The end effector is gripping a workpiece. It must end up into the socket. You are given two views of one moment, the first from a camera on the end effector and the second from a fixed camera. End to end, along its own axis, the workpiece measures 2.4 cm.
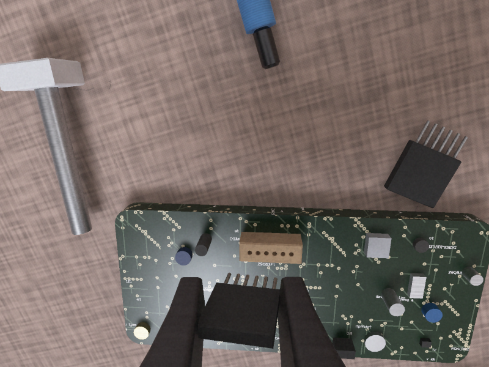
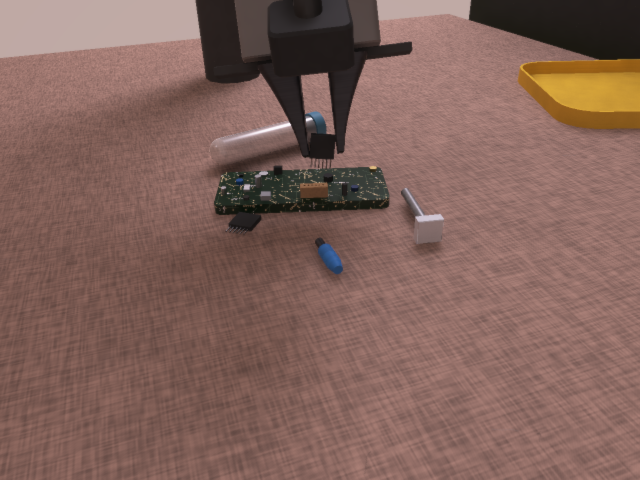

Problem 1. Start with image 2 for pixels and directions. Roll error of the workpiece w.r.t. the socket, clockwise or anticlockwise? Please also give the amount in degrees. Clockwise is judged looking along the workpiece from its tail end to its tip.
0 degrees

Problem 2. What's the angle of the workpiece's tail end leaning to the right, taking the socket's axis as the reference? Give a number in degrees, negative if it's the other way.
6

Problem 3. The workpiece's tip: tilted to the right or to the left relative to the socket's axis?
left

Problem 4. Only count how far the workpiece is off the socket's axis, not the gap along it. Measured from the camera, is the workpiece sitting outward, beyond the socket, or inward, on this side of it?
Outward

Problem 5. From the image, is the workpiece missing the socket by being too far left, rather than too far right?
No

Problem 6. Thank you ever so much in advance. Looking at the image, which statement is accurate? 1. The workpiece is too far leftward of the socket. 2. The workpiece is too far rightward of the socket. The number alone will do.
2

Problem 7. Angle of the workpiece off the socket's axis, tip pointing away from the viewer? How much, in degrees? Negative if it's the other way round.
0
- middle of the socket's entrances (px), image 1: [270, 253]
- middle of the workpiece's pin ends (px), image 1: [252, 276]
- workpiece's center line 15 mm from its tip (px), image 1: [242, 310]
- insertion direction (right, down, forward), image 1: [0.07, -0.28, 0.96]
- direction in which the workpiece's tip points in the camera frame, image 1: [0.18, -0.27, 0.95]
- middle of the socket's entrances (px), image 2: [313, 185]
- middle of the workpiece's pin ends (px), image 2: [320, 167]
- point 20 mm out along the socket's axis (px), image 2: [313, 158]
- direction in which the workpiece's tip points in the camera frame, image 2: [-0.08, 0.84, 0.53]
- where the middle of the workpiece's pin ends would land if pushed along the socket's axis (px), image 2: [321, 184]
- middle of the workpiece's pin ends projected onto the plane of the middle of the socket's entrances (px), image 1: [254, 254]
